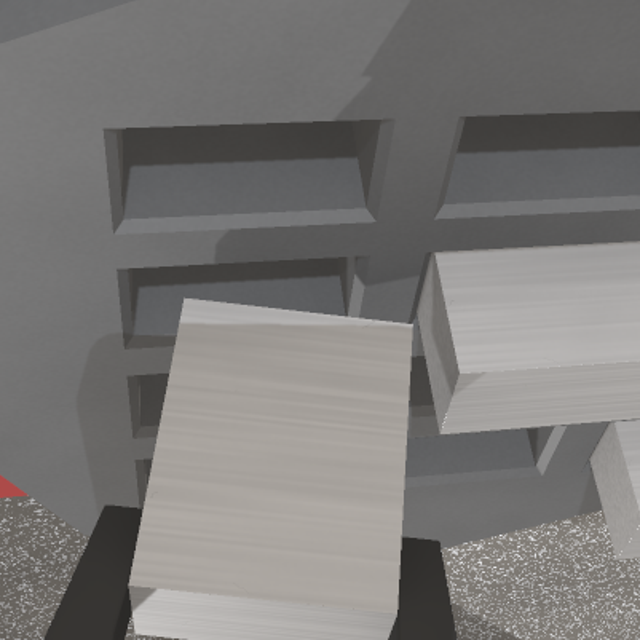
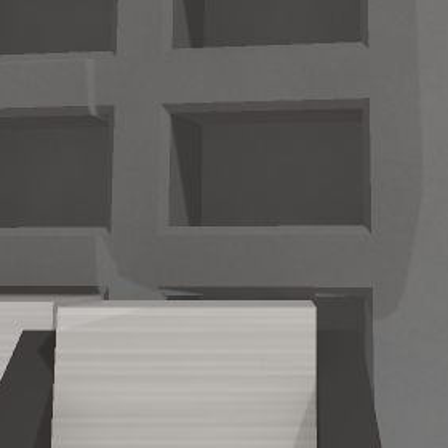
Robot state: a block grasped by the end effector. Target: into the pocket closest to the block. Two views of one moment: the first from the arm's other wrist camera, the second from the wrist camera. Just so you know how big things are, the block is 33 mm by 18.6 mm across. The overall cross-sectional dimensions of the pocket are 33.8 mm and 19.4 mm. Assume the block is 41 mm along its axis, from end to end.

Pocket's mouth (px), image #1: (243, 303)
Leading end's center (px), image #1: (295, 343)
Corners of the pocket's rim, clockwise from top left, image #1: (127, 274), (359, 261), (347, 330), (133, 344)
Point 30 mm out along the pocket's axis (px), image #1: (259, 489)
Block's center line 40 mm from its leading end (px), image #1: (262, 613)
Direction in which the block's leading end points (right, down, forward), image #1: [0.07, -0.78, 0.63]
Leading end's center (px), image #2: (207, 361)
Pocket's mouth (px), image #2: (262, 357)
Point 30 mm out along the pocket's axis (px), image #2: (213, 375)
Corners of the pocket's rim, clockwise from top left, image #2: (164, 295), (363, 296), (365, 423), (161, 418)
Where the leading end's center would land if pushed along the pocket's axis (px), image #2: (219, 357)
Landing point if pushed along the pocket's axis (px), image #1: (290, 301)

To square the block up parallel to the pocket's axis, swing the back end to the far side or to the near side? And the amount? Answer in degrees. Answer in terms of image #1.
0°

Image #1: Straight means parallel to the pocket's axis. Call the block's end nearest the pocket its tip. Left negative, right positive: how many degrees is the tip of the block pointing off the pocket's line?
12°

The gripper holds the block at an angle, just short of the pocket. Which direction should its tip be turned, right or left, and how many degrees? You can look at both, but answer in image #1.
Left, 12 degrees

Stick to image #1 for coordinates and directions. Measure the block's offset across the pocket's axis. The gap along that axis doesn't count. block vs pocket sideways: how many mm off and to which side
7 mm, right

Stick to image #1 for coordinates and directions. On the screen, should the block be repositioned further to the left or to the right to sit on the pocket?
It should be repositioned further to the left.

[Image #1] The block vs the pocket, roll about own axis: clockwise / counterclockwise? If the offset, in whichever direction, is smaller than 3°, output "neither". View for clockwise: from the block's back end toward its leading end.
neither

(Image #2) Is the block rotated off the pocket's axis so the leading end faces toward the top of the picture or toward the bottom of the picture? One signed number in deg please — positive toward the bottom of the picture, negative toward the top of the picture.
1
